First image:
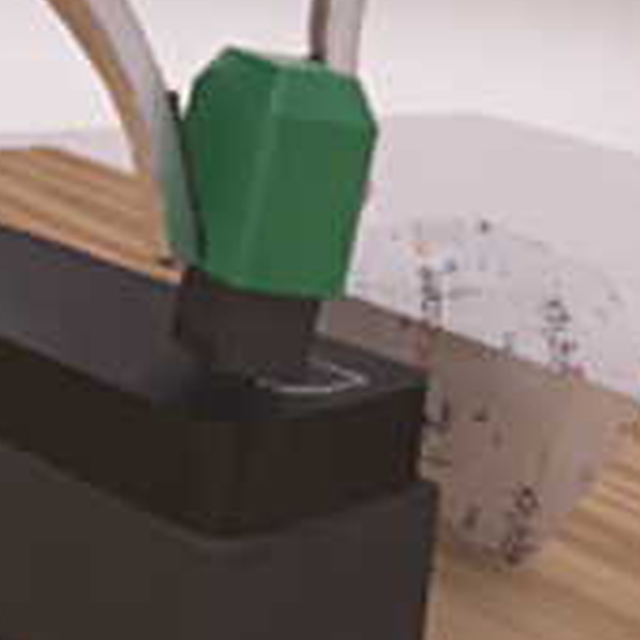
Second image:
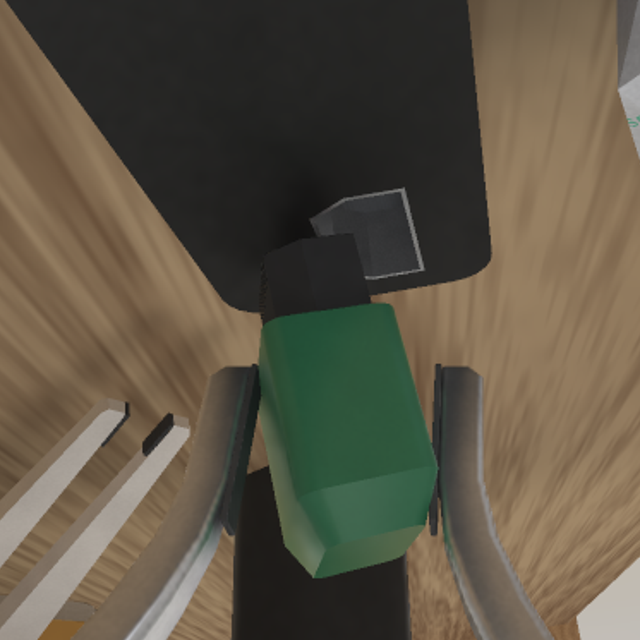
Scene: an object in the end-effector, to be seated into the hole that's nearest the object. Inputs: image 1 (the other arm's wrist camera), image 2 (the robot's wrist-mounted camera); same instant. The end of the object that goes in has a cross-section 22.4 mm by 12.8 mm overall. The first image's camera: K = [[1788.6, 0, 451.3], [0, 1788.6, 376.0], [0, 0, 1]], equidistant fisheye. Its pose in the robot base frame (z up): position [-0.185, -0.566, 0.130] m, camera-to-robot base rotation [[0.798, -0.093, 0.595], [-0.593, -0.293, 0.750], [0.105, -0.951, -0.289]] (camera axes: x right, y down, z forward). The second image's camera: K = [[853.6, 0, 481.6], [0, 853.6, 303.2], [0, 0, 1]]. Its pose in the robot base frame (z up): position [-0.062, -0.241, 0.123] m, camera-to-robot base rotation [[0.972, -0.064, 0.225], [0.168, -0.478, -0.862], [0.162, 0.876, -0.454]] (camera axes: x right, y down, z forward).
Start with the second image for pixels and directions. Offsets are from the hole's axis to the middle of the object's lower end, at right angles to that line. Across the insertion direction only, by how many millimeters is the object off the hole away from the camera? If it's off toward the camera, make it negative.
+2.9 mm

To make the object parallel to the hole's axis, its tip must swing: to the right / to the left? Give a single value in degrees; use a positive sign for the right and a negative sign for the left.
7.4

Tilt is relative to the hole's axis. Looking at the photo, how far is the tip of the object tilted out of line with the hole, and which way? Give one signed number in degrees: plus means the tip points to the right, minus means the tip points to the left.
-7.4°

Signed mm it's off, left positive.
10.6 mm

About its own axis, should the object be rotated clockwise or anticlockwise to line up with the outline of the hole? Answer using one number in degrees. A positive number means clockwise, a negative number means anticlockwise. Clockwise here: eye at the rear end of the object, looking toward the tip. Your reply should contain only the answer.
-18.4

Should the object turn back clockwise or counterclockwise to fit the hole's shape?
counterclockwise

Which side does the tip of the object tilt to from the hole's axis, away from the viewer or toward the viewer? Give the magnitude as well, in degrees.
Toward, 1.8°

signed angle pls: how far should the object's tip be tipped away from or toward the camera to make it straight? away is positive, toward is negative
+1.8°
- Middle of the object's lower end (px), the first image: (230, 356)
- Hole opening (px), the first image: (276, 366)
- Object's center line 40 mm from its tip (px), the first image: (287, 82)
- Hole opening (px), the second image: (368, 240)
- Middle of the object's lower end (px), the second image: (302, 275)
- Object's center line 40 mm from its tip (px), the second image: (362, 530)
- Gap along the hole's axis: 3.5 mm
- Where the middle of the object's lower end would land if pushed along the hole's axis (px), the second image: (301, 256)
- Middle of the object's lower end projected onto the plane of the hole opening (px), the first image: (228, 380)
